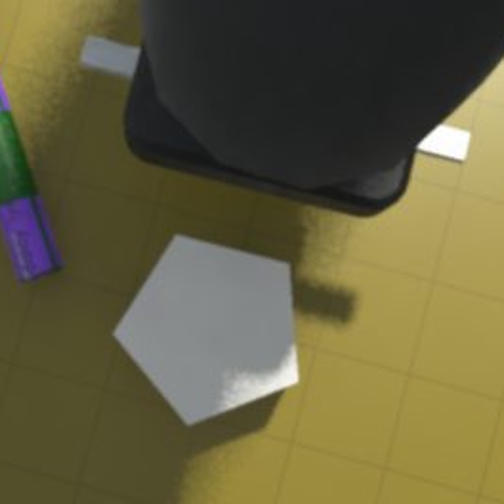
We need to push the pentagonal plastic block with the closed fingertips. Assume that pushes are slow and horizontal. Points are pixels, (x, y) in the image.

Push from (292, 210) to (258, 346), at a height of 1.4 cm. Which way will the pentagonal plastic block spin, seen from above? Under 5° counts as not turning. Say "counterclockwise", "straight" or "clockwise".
clockwise
